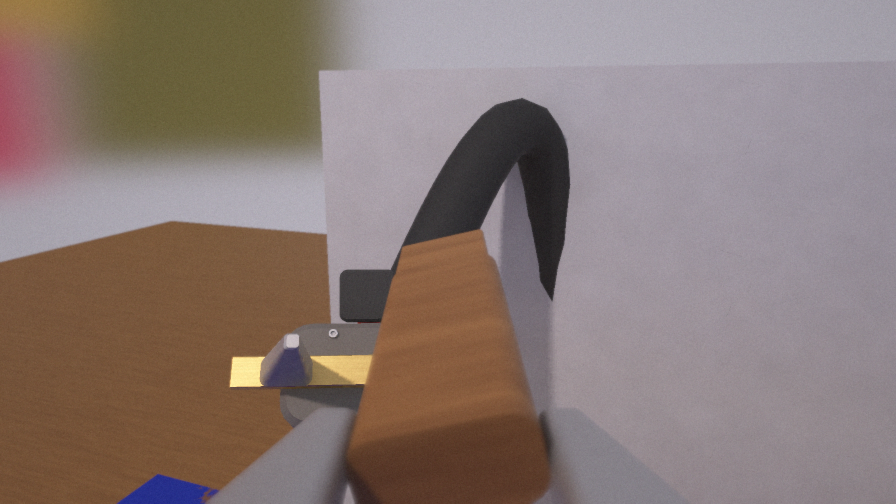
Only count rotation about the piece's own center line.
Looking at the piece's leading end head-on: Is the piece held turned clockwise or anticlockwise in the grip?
clockwise
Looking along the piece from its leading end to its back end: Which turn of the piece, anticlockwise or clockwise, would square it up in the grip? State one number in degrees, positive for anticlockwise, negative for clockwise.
13
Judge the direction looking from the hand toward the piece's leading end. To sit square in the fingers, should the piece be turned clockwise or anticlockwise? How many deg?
13° clockwise
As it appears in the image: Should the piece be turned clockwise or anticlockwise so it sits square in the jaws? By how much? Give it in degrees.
13° clockwise
